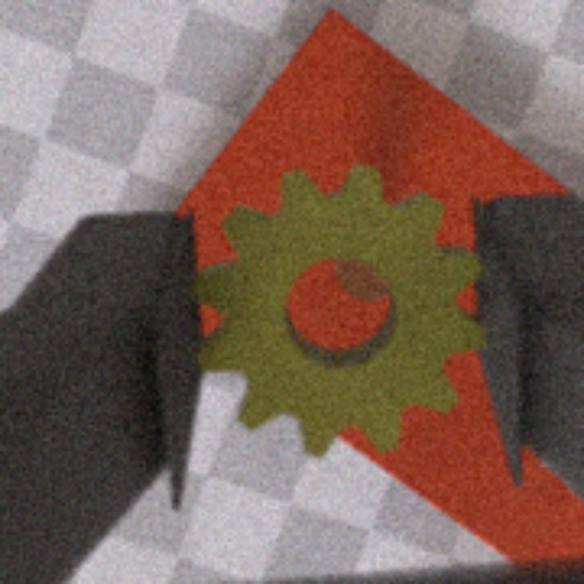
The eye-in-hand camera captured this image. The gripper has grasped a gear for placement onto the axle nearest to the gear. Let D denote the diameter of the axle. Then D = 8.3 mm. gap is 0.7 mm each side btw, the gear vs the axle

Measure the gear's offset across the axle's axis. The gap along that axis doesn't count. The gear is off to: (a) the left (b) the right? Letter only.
a
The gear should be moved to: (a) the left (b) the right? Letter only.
b
